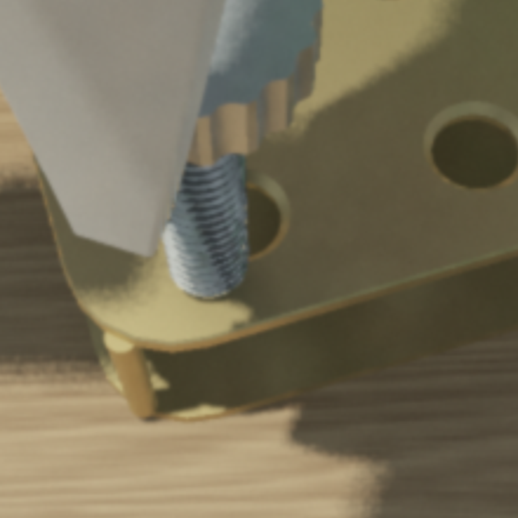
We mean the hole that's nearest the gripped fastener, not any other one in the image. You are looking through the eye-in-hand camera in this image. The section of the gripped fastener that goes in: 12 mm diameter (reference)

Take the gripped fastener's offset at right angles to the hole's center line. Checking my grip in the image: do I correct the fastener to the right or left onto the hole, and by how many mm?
Right, 4.8 mm
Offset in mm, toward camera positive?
8.6 mm
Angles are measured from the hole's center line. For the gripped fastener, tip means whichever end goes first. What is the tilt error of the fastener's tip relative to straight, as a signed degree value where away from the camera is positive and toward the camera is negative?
-2°
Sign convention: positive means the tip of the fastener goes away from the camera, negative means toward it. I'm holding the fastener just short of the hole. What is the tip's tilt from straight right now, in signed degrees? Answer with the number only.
-2
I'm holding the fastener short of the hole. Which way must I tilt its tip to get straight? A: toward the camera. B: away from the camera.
B
